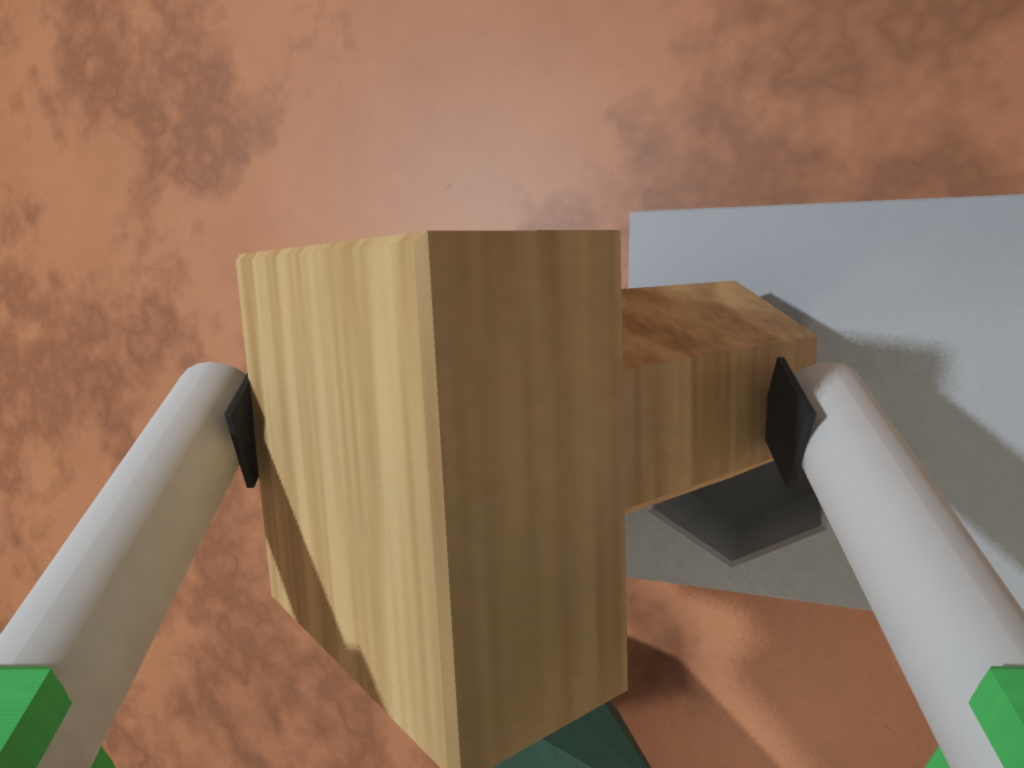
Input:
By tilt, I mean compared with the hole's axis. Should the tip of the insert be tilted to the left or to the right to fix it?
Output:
The tip should be tilted to the left.
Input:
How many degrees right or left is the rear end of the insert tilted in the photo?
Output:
31.8° left.
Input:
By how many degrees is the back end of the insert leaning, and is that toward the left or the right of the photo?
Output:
31.8°, toward the left.
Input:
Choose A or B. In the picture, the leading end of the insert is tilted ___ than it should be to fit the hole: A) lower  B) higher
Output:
B
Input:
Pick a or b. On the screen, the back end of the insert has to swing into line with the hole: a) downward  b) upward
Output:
b
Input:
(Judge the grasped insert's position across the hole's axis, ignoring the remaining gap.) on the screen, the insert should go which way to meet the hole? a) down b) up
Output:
a
